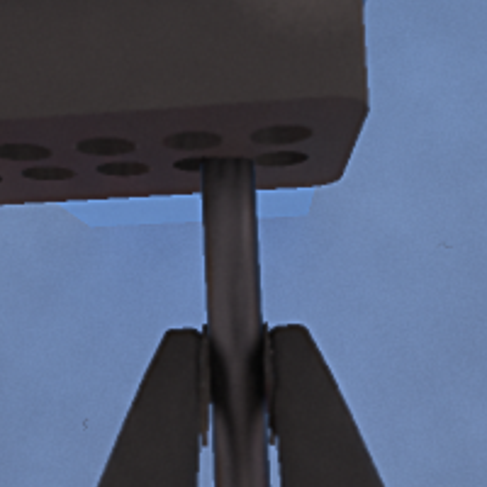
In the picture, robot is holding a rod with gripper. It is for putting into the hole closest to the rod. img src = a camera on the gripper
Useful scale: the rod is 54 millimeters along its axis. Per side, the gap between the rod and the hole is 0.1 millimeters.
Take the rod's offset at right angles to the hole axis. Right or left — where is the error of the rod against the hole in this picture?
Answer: Right
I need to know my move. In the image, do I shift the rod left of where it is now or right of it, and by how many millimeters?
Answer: Left of it, 3.7 mm
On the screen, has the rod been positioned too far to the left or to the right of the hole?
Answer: It has been positioned too far to the right.
